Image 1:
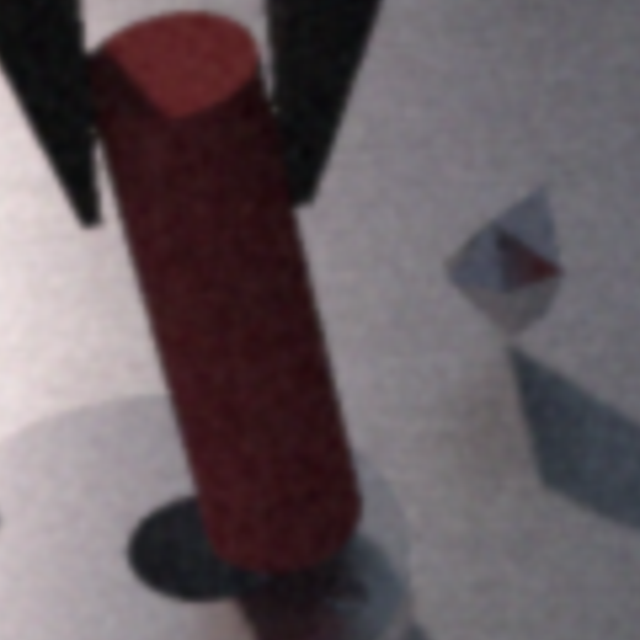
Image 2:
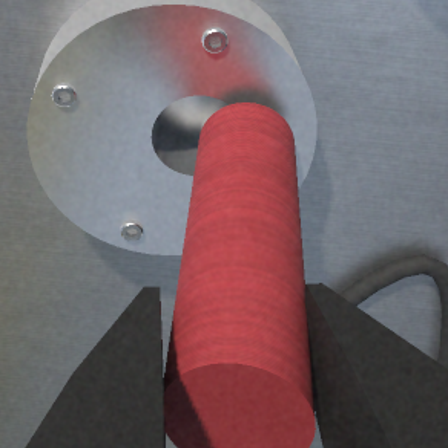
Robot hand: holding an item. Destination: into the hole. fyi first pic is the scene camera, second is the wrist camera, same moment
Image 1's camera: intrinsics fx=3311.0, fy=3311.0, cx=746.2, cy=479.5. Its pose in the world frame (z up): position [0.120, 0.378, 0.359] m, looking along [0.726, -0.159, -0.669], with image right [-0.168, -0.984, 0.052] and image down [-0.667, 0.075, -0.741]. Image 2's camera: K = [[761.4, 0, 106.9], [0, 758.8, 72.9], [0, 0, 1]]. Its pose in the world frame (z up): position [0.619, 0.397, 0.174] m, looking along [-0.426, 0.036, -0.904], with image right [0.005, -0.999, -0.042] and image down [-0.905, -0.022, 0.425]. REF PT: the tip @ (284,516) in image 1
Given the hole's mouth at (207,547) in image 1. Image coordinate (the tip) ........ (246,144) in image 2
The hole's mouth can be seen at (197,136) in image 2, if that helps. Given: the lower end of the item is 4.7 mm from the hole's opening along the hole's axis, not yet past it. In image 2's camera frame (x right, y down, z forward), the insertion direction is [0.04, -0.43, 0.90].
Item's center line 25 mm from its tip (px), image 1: (255,401)
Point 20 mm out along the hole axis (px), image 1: (199,454)
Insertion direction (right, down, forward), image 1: [-0.05, 0.74, 0.67]
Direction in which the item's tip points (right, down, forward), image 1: [0.09, 0.72, 0.69]
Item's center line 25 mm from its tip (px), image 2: (244,196)
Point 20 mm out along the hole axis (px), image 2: (203,176)
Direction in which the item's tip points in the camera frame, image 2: [0.18, -0.42, 0.89]
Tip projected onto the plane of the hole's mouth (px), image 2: (244,135)
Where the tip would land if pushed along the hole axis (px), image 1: (286,538)
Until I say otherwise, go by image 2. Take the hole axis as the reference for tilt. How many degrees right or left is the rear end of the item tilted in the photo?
8° left.
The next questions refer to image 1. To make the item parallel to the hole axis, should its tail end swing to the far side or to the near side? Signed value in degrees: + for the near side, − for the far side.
0
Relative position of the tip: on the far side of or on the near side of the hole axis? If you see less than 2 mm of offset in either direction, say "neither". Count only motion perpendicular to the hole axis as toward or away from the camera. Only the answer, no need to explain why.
neither
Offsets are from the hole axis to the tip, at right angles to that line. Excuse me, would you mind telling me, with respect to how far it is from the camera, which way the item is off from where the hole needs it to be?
Too far from the camera
